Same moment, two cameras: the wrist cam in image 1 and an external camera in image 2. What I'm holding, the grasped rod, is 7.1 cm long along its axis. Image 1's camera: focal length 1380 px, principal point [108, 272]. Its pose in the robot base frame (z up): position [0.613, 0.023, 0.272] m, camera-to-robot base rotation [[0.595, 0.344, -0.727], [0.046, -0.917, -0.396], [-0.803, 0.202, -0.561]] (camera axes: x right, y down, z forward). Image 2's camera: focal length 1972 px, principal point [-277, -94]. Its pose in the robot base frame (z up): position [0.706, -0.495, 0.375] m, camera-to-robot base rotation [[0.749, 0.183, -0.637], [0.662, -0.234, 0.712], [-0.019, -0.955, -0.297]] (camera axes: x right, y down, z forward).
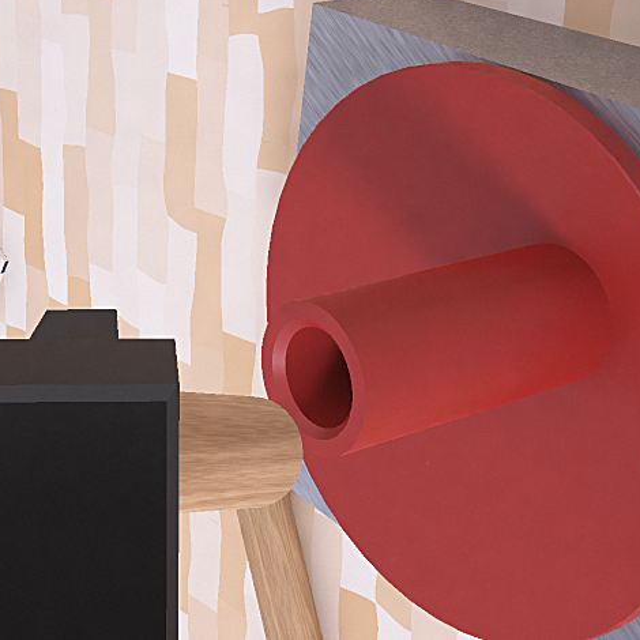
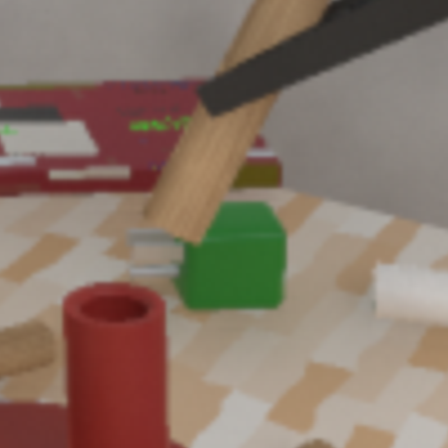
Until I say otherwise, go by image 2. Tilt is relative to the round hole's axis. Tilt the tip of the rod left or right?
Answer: Right

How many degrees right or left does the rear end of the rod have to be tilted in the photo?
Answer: 28.4° left.
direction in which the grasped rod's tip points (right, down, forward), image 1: [0.54, 0.11, 0.83]
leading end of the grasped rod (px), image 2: [170, 227]

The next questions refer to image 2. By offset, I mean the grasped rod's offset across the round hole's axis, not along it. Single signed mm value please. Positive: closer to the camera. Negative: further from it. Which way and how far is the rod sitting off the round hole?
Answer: 6.9

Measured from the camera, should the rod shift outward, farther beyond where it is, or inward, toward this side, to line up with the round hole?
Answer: Outward
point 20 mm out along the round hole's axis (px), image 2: [111, 233]
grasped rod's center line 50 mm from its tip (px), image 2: [262, 54]
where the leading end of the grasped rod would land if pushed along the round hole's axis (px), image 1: [378, 413]
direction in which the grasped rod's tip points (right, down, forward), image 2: [-0.43, 0.89, 0.13]

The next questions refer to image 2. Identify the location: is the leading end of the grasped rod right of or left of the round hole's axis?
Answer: right

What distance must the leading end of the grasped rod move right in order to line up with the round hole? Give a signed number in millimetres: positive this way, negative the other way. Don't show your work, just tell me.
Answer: -14.9
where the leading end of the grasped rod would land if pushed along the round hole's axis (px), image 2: [172, 316]
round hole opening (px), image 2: [114, 304]

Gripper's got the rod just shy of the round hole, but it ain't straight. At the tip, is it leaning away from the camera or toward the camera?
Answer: Toward

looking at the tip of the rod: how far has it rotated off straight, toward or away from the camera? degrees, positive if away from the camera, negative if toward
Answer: -12.1°
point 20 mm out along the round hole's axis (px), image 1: [213, 406]
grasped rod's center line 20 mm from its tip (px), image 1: [185, 452]
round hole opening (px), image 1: [310, 379]
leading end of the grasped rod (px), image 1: [252, 451]
